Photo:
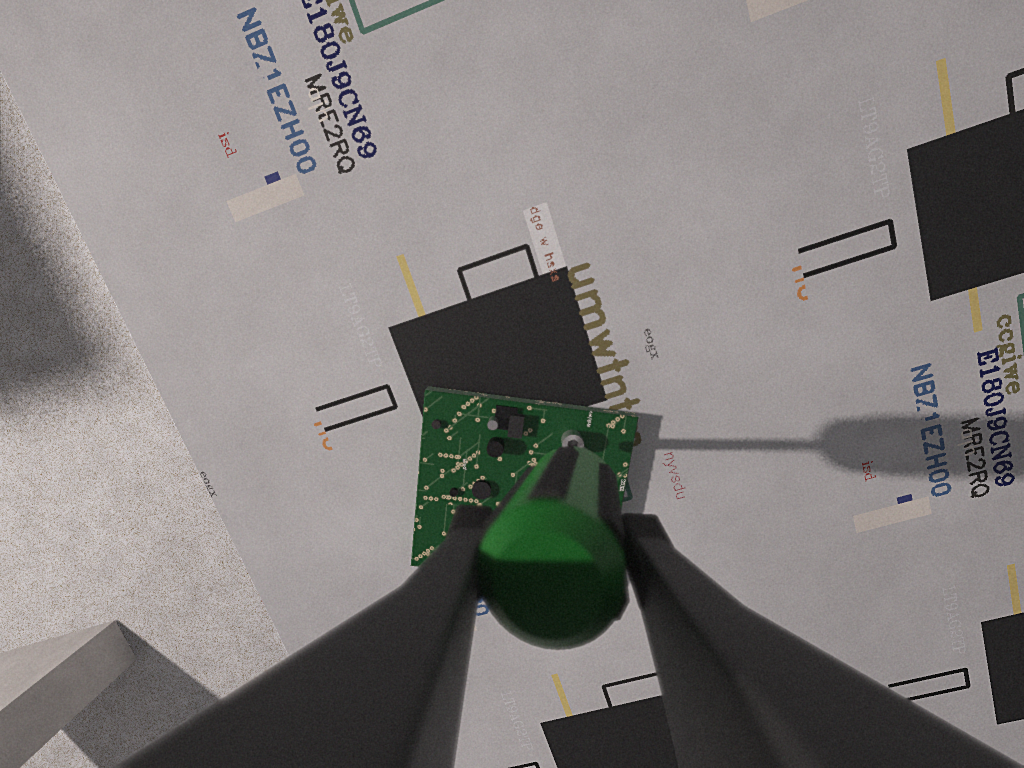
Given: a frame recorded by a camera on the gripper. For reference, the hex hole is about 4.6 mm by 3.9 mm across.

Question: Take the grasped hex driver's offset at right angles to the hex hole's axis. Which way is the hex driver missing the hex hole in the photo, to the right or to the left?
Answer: It's missing it to the right.
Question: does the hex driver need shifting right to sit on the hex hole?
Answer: no
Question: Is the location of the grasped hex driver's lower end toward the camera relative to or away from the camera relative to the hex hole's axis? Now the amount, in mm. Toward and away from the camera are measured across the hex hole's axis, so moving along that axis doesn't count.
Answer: Away, 1.5 mm
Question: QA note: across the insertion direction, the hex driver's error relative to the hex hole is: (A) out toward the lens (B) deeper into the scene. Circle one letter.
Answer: B
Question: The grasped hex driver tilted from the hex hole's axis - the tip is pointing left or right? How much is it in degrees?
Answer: Right, 5.6°
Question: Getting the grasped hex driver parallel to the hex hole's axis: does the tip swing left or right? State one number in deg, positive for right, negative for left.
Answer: -5.6
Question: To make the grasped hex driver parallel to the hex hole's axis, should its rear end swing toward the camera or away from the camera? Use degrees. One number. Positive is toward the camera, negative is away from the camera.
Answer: -12.7
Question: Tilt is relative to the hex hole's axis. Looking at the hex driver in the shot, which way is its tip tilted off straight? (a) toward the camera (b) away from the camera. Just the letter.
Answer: b
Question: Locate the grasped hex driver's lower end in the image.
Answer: (581, 451)
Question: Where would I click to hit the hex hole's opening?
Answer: (573, 445)
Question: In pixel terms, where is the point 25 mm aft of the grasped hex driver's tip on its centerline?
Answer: (577, 466)
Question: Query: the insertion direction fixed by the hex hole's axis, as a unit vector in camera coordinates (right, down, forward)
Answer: [0.05, -0.20, 0.98]
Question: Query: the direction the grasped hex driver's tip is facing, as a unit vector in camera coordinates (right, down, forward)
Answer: [0.20, -0.01, 0.98]
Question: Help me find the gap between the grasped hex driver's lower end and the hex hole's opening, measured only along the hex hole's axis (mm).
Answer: 4.4 mm
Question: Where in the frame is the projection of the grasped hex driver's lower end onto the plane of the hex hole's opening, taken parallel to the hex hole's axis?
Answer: (580, 447)
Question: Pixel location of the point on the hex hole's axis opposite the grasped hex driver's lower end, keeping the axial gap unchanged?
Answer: (574, 449)
